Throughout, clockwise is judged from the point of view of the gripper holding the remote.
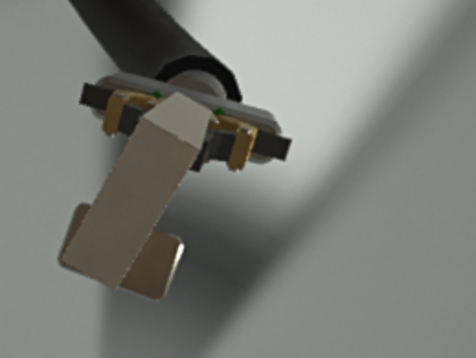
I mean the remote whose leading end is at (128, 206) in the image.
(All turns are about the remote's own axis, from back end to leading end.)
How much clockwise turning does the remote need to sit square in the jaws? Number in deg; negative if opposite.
14
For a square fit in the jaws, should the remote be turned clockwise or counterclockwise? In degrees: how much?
clockwise, 14°
